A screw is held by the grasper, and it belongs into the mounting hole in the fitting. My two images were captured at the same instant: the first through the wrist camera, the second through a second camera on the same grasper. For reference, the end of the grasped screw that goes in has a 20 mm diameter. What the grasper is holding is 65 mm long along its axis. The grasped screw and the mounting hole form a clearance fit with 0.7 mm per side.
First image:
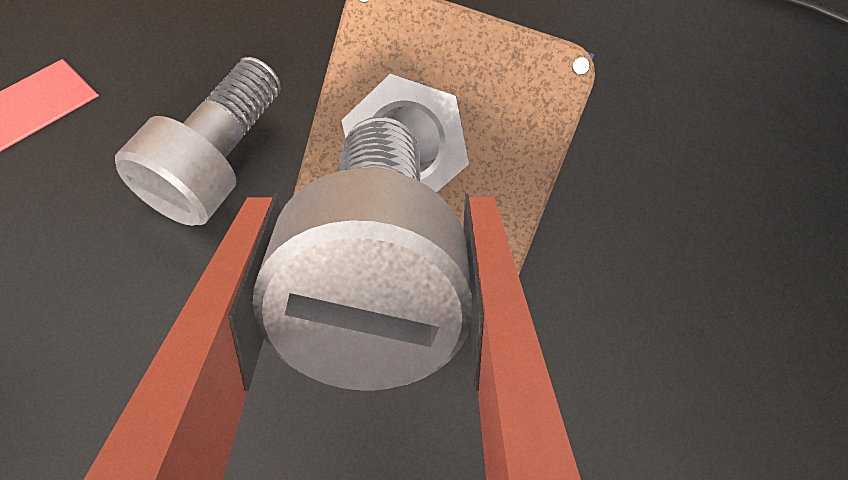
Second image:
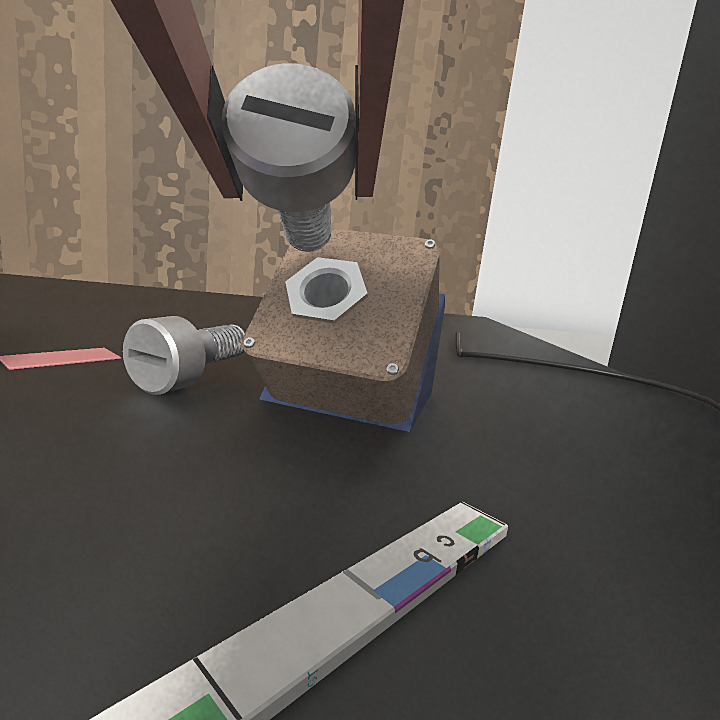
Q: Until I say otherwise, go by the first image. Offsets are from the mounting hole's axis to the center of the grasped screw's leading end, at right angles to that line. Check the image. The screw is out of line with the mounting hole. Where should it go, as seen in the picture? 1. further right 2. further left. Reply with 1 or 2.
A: 1
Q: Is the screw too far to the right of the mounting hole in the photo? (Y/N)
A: N
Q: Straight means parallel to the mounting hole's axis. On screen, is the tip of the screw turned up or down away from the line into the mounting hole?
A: up
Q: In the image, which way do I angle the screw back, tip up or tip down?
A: Tip down
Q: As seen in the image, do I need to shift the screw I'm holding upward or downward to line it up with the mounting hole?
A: downward
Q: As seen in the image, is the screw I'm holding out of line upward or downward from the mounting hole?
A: upward
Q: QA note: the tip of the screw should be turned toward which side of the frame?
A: Right
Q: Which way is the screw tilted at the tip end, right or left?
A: Left
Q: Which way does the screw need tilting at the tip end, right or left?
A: Right
